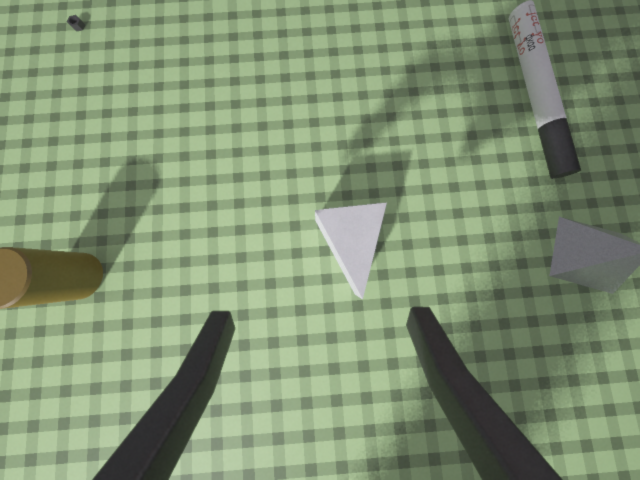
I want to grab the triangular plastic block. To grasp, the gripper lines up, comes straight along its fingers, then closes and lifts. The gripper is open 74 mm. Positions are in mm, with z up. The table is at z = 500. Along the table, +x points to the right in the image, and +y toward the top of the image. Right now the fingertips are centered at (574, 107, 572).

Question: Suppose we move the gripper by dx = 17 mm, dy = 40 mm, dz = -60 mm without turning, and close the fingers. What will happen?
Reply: It's held firmly, and lifts cleanly.
